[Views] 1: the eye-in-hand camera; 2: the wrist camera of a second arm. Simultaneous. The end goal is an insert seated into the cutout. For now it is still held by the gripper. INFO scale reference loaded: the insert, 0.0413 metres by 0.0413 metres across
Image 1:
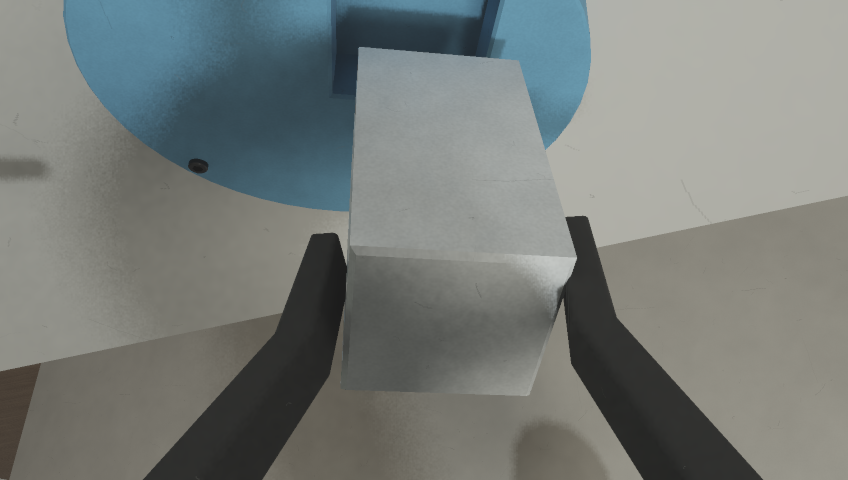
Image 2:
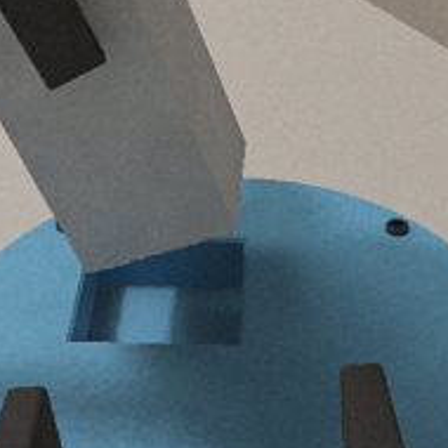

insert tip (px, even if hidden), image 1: [429, 120]
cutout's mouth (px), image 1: [409, 52]
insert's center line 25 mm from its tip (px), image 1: [434, 174]
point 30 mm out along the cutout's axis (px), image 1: [406, 138]
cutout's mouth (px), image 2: [161, 287]
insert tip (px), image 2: [170, 209]
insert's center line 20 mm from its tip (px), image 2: [139, 147]
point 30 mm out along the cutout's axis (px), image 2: [155, 195]
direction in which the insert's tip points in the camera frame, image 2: [0.39, 0.69, 0.61]
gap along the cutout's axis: 21.1 mm
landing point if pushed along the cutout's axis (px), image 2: [173, 272]
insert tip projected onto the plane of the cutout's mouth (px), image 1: [430, 61]
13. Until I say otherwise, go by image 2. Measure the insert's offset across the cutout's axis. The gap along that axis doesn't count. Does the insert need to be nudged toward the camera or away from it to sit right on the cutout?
Toward it
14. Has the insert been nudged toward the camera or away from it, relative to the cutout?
Away from it
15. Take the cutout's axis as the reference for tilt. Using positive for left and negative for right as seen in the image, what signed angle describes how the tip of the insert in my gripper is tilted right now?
-20°
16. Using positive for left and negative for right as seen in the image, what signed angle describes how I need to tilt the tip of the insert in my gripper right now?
20°
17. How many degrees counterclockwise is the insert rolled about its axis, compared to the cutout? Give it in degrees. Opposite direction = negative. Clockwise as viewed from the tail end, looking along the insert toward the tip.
-1
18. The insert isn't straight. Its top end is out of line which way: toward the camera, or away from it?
away
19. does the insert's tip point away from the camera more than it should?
no
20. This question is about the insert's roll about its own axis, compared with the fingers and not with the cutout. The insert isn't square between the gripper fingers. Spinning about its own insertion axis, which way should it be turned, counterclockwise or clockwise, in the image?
counterclockwise
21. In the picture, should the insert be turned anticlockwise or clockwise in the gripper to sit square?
anticlockwise
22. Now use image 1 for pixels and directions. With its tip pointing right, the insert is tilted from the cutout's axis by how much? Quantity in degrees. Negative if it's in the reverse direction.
-3
